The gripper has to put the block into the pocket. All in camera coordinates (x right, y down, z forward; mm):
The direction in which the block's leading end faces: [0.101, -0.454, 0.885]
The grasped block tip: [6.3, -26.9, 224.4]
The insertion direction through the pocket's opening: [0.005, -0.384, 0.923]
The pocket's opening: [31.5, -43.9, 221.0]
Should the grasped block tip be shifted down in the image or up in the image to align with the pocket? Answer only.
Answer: Up

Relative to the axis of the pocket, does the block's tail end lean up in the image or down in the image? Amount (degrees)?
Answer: 5 degrees down

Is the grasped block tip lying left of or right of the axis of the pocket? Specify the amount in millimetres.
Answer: 25 mm left

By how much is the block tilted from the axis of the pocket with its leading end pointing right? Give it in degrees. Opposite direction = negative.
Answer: 5
